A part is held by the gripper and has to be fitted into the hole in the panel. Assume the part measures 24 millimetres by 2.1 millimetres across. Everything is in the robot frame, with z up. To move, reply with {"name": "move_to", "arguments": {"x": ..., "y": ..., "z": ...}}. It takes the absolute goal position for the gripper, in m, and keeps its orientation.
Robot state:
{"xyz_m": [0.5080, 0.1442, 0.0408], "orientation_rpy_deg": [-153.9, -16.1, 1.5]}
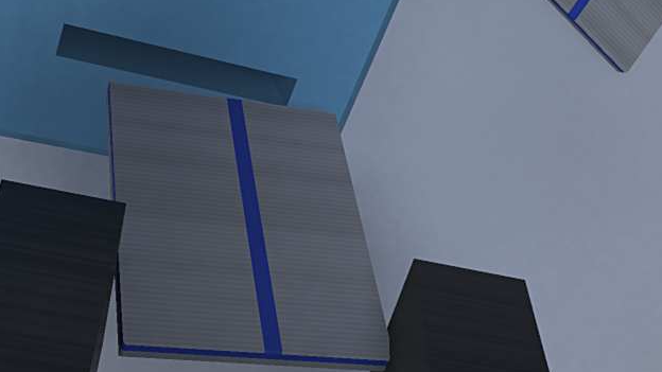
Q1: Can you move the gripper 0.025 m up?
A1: {"name": "move_to", "arguments": {"x": 0.5080, "y": 0.1442, "z": 0.0658}}
